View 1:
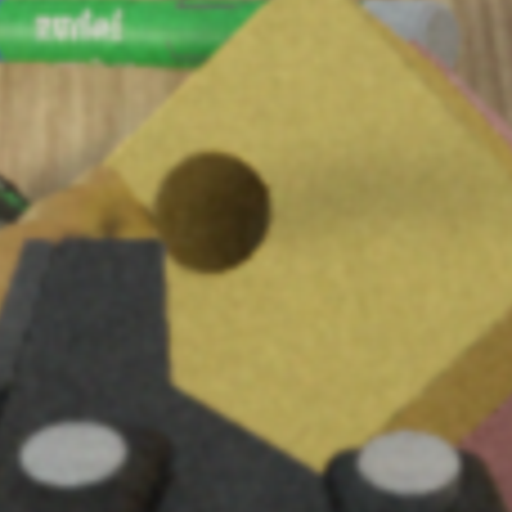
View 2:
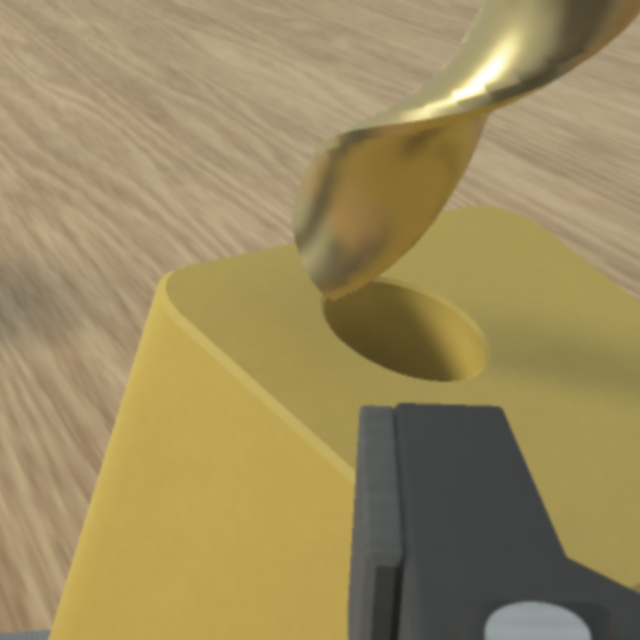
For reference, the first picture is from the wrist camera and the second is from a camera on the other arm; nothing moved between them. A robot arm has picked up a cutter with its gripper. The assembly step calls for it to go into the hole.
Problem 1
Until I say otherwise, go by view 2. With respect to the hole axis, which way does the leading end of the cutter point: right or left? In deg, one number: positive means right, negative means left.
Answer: -18

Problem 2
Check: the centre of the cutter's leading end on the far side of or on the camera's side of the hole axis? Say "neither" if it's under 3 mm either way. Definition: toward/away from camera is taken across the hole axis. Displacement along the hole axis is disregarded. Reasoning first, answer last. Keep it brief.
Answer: View 2: leading end at (319, 247), hole at (406, 327)
View 1: leading end at (117, 208), hole at (211, 212)
Let g be the gap along the axis, d the offset away from view 2's camera, and s the offset to the right in view 2
s ≈ -7.5 mm
In view 2 it looks 2.8 mm out along the axis: 0.87 g + 0.5 d + 0.02 s = 2.8
In view 1 it looks 2.4 mm across the axis (down is positive): -1.0 d - 0.1 s = 2.4
Solving: g = 4.3 mm, d = -1.6 mm
Answer: neither

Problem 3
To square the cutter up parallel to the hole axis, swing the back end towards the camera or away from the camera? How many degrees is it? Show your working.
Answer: If it were straight, the cutter would be seen about 62° from end-on
It's seen about 52° from end-on
Its back end leans 62 - 52 = 10° towards the camera, so its leading end points away from the camera
Answer: 10° away

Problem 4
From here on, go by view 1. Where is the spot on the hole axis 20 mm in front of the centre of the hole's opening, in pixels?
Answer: (126, 184)

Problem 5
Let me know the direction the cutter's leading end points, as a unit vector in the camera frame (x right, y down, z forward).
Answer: [-0.07, -0.18, 0.98]

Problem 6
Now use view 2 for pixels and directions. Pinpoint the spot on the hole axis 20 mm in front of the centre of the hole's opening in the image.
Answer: (506, 77)

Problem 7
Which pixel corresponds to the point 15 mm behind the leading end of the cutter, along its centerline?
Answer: (447, 108)

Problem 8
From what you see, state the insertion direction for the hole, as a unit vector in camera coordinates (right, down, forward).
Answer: [-0.33, 0.77, 0.55]

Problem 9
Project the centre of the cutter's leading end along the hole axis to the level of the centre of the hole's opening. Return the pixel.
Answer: (300, 299)

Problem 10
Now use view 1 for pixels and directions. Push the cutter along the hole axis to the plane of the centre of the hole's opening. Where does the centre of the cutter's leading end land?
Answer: (136, 213)

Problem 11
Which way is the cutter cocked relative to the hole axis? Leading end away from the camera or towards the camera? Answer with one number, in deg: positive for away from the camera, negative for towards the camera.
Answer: 19
